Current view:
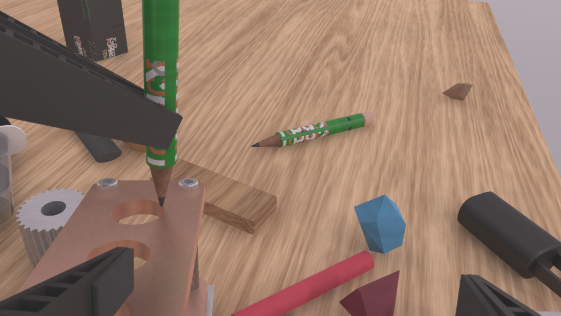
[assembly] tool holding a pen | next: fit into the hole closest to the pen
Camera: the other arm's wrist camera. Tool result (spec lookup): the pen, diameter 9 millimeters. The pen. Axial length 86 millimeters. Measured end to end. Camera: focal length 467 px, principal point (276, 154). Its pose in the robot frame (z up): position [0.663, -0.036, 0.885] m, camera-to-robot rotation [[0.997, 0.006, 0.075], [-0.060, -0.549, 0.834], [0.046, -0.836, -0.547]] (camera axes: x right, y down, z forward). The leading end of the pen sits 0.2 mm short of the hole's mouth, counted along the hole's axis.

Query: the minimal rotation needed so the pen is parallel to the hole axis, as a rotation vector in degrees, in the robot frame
[-11, -5, 1]
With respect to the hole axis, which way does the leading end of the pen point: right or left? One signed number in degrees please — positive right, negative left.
-2
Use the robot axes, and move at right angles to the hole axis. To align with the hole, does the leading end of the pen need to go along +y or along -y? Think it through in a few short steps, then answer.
Move right ≈ -7.2 mm, along [0.98, 0.21, -0.04]
Move farther from the camera ≈ -1.9 mm, along [-0.21, 0.96, -0.20]
y: -7.2 × 0.21 + -1.9 × 0.96 = -3.3 mm
Final answer: -y
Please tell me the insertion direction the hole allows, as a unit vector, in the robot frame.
[0.00, -0.20, -0.98]
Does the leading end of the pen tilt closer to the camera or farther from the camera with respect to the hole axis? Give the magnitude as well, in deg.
12° farther
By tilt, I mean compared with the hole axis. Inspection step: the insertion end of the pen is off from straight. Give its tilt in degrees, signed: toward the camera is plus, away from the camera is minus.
-12°
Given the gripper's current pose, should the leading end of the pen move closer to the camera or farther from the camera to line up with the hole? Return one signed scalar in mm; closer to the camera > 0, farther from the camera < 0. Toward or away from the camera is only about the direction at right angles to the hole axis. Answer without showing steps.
1.9
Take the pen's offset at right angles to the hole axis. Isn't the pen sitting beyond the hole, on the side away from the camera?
Yes
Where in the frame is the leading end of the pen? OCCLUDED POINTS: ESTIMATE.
(161, 205)
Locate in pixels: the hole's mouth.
(138, 211)
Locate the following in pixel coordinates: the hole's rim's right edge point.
(164, 208)
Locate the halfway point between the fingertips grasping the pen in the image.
(166, 124)
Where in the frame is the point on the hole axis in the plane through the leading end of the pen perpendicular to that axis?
(137, 210)
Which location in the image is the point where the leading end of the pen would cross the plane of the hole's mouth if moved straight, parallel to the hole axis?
(161, 206)
